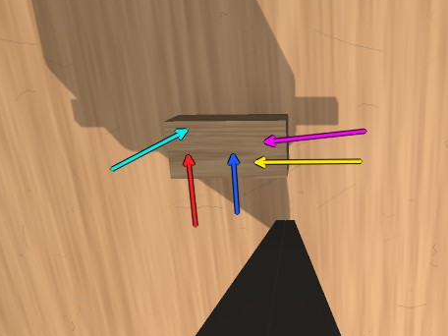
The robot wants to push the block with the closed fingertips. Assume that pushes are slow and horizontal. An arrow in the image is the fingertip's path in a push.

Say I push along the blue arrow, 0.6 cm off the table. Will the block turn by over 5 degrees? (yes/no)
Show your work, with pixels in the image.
The push goes from (237, 212) to (233, 155).
In the image, it goes mostly up.
The center of mass is at (231, 145).
The push's line passes through the center of mass.
Pushing up, through the center of mass, slides it with almost no turn.
Answer: no
